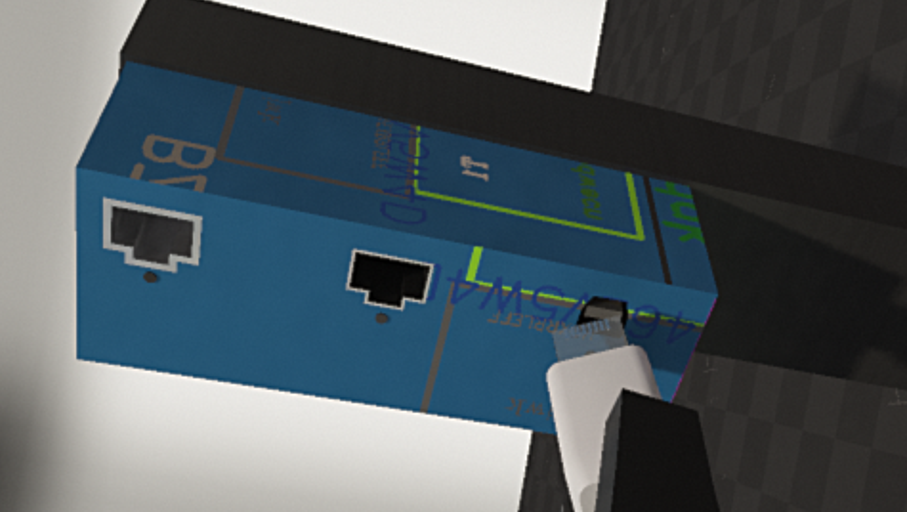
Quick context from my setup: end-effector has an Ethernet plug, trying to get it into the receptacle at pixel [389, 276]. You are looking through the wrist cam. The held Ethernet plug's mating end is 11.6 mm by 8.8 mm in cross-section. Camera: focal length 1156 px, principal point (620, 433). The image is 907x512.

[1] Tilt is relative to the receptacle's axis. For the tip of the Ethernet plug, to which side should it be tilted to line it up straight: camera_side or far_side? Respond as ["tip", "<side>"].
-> ["tip", "camera_side"]

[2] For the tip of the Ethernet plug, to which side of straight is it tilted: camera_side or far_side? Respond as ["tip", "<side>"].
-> ["tip", "far_side"]

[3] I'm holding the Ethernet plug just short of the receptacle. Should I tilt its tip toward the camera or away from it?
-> Toward the camera.

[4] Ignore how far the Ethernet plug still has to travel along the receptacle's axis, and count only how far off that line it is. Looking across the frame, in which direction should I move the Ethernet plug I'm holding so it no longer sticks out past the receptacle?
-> To the left.

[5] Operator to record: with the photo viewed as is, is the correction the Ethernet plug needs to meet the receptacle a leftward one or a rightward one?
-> Leftward

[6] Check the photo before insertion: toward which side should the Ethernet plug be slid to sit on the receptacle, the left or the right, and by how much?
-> The left, 32.8 mm

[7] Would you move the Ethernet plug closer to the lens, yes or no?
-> Yes

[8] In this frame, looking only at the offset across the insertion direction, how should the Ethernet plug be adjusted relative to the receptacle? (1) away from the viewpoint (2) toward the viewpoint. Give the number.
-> 2

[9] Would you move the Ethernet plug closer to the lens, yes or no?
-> Yes

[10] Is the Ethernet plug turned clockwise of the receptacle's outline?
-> No.

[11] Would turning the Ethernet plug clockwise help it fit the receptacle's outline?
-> Yes.

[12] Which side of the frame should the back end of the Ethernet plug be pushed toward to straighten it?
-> Left

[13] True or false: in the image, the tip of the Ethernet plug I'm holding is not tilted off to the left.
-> False

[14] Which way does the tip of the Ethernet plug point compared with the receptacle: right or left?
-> Left
